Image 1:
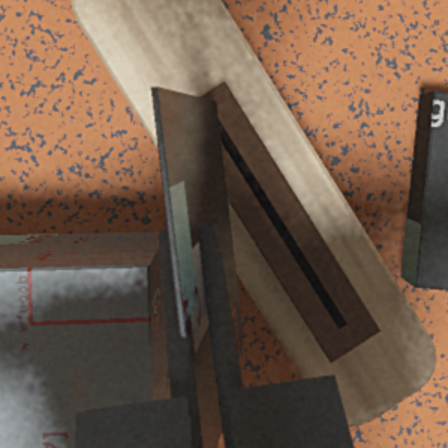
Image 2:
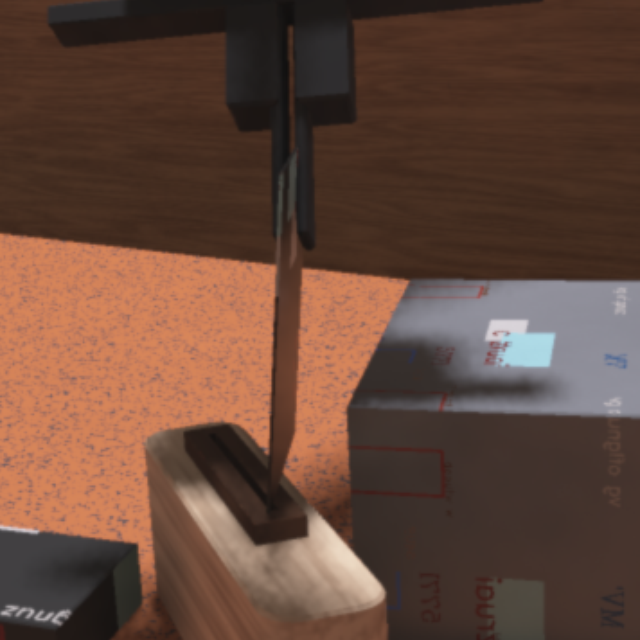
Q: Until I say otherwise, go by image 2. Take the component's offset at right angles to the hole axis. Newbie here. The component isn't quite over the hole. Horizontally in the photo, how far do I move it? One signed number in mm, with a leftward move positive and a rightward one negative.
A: +10.7 mm
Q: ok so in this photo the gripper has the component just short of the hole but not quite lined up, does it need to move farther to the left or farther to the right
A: farther to the left
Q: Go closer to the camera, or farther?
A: Farther.
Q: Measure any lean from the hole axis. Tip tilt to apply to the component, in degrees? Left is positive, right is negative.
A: -5°
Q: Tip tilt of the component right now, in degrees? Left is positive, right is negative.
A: +5°
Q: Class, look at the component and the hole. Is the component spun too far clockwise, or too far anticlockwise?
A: clockwise
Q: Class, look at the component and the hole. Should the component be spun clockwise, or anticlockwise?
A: anticlockwise
